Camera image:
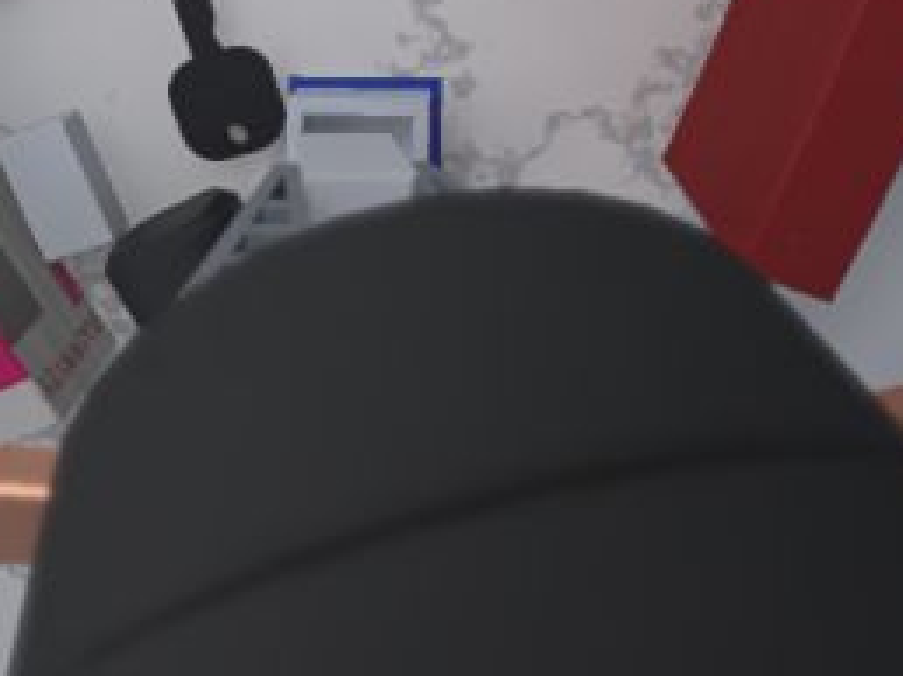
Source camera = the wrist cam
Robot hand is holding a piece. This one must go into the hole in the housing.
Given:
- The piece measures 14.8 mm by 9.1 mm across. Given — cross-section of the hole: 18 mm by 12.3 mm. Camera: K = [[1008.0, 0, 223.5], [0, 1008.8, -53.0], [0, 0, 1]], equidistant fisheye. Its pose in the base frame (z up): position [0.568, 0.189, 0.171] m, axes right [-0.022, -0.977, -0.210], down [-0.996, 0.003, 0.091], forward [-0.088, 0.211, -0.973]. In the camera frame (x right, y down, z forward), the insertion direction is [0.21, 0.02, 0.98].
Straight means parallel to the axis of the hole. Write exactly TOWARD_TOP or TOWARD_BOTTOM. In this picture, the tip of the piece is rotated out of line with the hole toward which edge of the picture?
TOWARD_TOP
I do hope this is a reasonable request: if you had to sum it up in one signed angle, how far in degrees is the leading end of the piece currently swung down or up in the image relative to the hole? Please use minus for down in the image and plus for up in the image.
+3°
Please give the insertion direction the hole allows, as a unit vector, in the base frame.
[-0.11, 0.00, -0.99]
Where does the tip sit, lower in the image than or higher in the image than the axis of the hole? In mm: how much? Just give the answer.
Higher, 0.1 mm
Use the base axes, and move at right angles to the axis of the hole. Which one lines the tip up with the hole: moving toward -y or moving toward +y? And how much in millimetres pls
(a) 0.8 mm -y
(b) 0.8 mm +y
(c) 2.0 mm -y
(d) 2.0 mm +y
c
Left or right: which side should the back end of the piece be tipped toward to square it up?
Left
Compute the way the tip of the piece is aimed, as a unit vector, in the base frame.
[-0.05, 0.21, -0.98]
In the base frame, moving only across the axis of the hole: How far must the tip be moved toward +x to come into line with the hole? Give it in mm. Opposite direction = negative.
-0.1
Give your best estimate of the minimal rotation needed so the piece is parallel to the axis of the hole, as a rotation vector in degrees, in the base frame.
[-12, 3, 1]
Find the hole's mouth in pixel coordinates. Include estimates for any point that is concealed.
(357, 152)
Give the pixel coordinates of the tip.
(339, 160)
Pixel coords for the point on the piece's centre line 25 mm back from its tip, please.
(360, 207)
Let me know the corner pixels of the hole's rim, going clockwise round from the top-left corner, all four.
(302, 113), (413, 115), (412, 190), (301, 187)
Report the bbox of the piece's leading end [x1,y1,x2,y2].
[295, 137, 383, 184]
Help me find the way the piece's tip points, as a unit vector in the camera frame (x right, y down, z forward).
[0.00, -0.04, 1.00]
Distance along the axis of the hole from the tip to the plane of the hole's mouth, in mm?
Can't tell exactly from nearly end-on: probably 0 to 15 mm. A side view would settle it.
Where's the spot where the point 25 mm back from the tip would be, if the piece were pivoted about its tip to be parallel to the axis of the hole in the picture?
(320, 196)
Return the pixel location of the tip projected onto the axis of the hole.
(352, 161)
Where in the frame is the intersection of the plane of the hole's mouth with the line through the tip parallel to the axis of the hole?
(344, 151)
